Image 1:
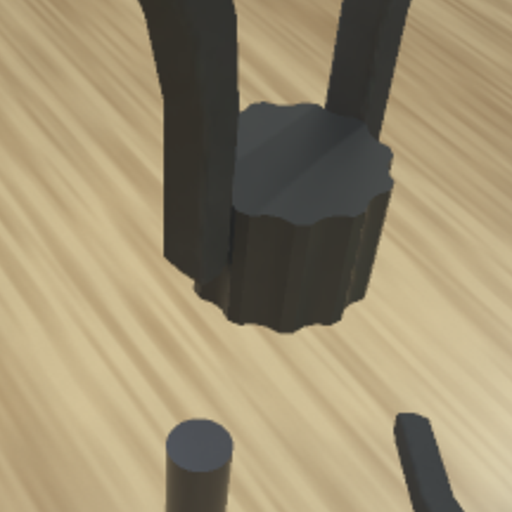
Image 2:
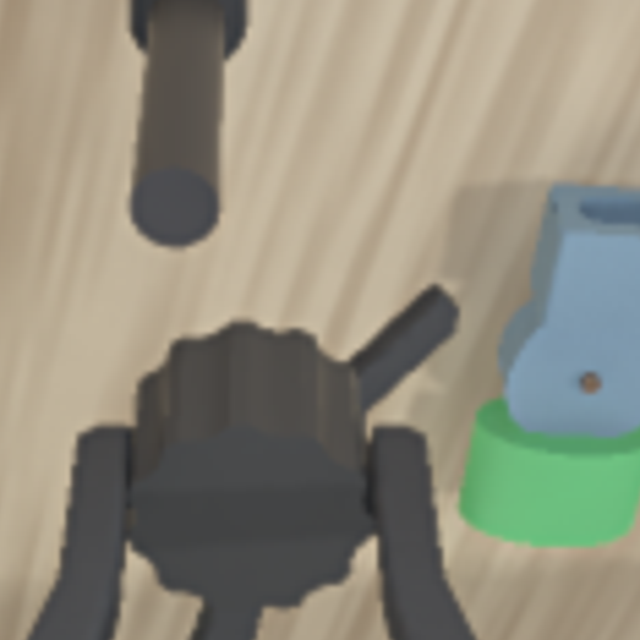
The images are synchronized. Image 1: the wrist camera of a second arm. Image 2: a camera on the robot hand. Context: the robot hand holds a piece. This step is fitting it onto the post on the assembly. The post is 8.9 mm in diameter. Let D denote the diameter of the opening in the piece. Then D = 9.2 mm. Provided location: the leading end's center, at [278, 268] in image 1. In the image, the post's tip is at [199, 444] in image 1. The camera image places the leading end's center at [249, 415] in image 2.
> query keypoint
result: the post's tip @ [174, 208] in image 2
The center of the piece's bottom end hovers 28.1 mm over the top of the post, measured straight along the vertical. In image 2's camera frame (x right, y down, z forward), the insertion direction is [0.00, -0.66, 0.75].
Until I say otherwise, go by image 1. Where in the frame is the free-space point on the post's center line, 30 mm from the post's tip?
[210, 271]
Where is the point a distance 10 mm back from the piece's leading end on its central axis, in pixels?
[288, 191]
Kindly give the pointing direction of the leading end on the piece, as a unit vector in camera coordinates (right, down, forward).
[-0.03, 0.59, 0.80]
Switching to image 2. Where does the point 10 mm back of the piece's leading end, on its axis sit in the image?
[249, 492]
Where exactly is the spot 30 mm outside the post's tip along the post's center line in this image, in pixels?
[161, 397]
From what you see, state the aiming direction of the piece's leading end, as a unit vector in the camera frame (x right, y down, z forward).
[0.00, -0.65, 0.76]
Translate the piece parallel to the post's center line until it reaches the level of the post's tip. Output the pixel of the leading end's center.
[249, 239]
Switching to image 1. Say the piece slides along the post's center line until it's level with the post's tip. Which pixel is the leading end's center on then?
[255, 428]
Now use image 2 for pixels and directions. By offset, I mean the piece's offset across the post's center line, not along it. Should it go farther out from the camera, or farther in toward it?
Farther in toward the camera, 3.1 mm.
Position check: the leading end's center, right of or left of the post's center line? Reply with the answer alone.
Right
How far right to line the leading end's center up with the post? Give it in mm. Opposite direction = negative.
-7.4
